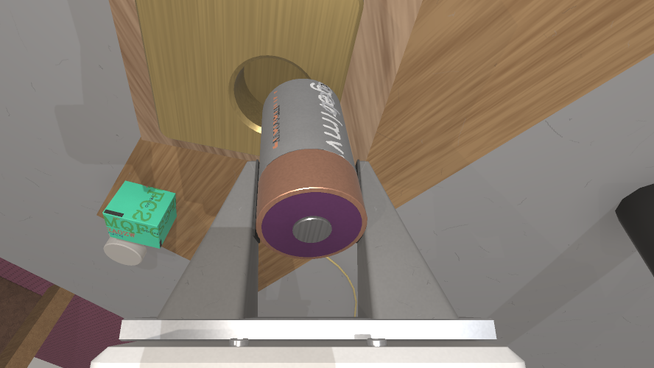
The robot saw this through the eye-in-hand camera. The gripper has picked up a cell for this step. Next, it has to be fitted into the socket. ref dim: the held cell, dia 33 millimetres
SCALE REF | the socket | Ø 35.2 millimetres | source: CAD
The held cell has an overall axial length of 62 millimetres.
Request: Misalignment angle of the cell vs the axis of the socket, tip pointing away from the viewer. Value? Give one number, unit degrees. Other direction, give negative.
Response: 3
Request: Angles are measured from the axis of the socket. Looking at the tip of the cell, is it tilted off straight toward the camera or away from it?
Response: Away
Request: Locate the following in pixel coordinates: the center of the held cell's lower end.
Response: (302, 114)
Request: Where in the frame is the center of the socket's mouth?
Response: (273, 99)
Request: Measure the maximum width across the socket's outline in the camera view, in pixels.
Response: 84 px
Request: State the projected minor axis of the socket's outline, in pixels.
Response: 70 px
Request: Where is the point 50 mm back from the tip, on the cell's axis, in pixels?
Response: (309, 201)
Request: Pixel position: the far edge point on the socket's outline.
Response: (264, 131)
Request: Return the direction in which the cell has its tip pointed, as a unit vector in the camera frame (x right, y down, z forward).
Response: [-0.06, -0.70, 0.71]
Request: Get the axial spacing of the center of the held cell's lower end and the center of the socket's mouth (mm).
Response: 5.7 mm
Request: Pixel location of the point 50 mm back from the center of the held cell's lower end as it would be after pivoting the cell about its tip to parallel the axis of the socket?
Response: (280, 201)
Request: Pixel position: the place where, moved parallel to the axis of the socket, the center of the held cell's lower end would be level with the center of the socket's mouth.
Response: (303, 107)
